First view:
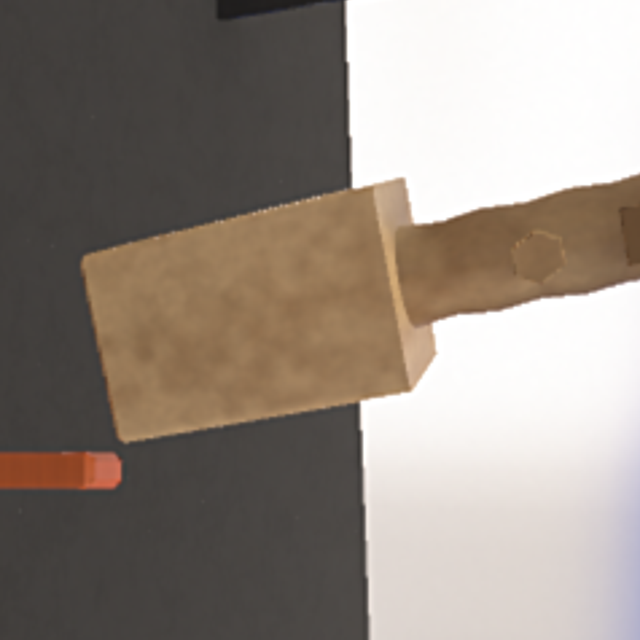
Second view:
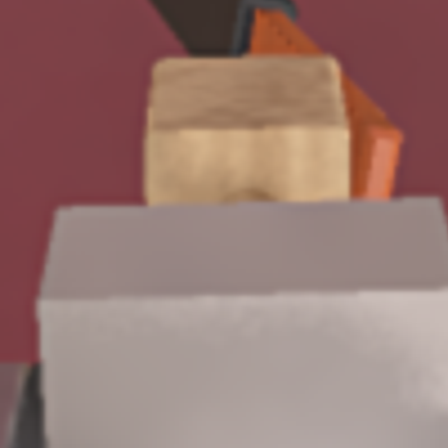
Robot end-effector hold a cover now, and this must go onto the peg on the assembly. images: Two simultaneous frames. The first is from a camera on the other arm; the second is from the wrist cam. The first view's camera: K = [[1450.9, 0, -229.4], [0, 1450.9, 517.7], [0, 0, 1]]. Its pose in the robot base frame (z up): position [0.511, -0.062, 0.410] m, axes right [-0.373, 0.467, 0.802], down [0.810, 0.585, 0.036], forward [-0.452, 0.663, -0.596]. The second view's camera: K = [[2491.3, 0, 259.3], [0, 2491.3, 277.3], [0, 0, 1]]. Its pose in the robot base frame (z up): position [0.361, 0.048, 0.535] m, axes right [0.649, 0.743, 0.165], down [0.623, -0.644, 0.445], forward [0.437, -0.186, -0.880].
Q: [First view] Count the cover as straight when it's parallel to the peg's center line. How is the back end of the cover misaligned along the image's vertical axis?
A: Tilted up
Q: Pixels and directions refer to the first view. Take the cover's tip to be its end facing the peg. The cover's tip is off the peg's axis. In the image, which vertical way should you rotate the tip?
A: Up
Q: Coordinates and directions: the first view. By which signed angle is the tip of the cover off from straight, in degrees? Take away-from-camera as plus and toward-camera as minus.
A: +3°
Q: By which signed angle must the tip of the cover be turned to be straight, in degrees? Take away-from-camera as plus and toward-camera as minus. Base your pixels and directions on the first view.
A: -3°
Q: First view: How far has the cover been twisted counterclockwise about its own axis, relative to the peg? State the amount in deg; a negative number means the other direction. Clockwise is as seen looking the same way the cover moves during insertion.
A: +12
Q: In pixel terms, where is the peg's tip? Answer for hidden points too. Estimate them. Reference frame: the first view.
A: (108, 470)
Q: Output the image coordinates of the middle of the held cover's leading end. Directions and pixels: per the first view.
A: (135, 334)
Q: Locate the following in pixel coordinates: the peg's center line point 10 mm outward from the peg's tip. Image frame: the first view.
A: (240, 470)
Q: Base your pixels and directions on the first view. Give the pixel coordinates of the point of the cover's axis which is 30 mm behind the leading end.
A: (573, 241)
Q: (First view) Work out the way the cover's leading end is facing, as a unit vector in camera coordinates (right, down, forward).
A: [-0.85, 0.14, 0.52]
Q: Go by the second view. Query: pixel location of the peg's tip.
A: (376, 188)
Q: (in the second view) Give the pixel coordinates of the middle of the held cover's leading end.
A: (248, 185)
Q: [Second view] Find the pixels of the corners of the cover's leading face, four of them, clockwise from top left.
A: (152, 58), (337, 53), (340, 307), (162, 312)
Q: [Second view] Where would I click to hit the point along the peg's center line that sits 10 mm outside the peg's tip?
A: (406, 223)
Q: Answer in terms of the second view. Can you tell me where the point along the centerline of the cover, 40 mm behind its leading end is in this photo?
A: (253, 381)
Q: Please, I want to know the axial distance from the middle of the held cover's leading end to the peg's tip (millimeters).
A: 2.1 mm
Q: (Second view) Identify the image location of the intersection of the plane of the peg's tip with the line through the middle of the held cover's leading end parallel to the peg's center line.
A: (243, 178)
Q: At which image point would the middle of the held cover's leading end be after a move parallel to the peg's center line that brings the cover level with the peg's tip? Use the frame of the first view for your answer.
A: (108, 336)
